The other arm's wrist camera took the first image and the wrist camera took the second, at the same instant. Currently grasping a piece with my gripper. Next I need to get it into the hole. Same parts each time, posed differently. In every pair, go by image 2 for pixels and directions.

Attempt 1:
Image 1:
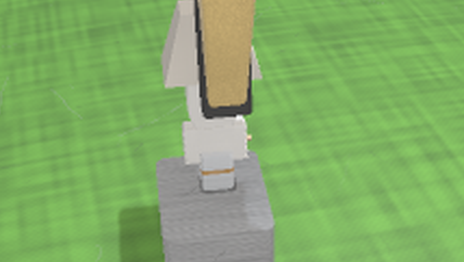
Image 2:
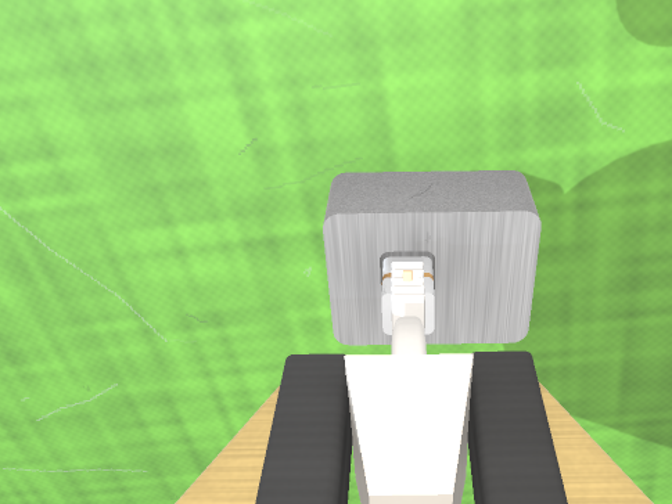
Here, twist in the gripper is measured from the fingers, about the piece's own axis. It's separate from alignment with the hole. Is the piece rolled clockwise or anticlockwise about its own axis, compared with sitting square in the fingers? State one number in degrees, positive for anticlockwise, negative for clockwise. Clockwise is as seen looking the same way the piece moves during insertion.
0
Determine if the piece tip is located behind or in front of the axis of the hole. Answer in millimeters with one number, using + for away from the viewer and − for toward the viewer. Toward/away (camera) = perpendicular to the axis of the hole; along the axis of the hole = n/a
0.0
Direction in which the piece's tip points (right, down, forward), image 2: [-0.01, -0.59, 0.80]

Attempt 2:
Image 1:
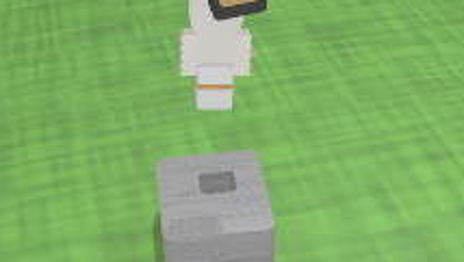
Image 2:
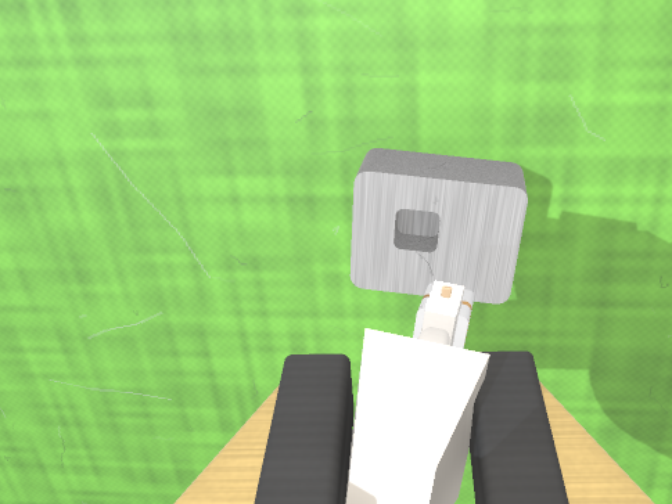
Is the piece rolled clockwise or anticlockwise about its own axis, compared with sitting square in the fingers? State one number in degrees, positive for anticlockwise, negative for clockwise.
-9
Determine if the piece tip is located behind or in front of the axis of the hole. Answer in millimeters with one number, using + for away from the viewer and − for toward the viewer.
0.3
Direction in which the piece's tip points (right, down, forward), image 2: [0.18, -0.42, 0.89]

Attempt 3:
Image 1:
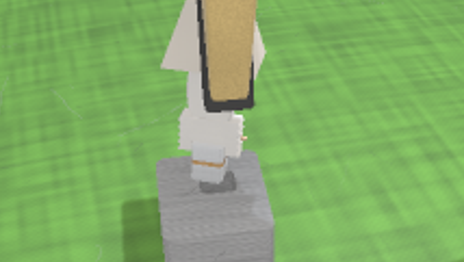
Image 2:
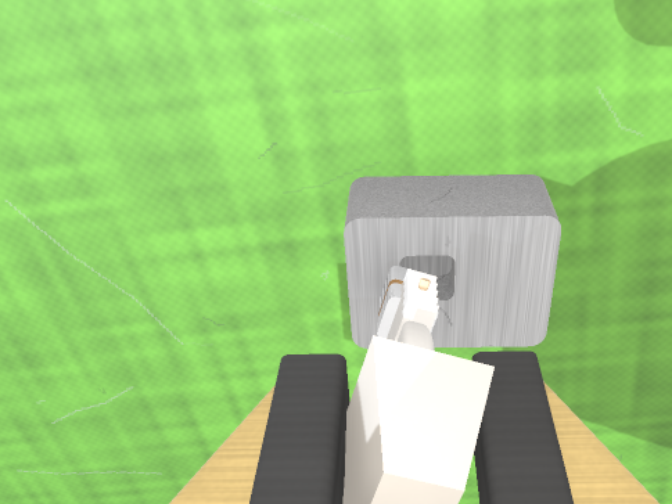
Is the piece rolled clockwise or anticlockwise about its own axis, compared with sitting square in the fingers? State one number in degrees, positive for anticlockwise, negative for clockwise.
-18
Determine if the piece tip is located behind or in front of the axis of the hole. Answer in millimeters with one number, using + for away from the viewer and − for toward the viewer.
1.8
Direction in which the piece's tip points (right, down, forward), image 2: [0.00, -0.52, 0.85]

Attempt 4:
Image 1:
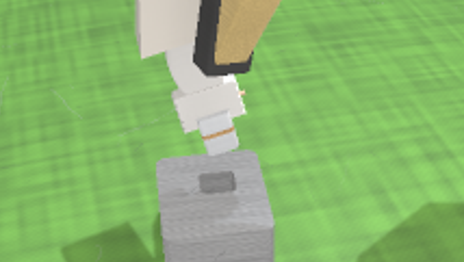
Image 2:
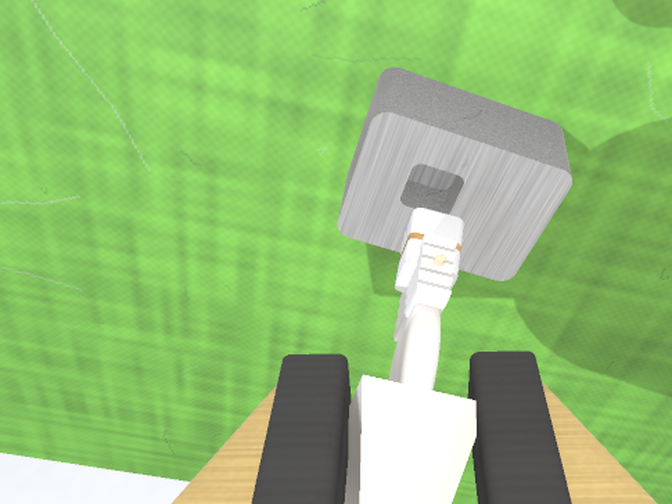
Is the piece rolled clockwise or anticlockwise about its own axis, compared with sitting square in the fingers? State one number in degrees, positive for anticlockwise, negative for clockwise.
-14
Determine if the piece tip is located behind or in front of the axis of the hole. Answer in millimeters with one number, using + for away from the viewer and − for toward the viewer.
-1.7
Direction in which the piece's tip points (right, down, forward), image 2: [0.13, -0.83, 0.53]
